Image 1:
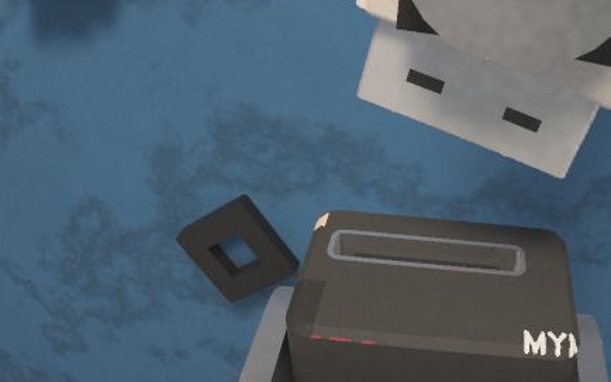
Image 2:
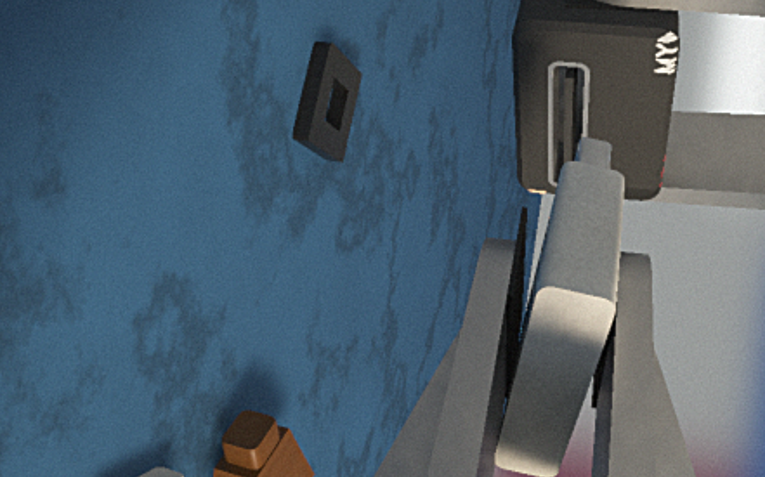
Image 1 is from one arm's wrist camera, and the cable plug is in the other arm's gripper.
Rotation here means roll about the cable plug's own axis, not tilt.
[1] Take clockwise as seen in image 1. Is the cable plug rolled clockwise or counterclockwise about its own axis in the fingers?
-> Clockwise
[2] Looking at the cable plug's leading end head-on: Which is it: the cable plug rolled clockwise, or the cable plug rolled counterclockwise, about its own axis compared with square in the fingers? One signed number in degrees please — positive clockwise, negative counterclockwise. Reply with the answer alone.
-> -7
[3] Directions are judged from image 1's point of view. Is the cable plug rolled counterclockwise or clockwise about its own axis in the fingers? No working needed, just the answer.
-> Clockwise
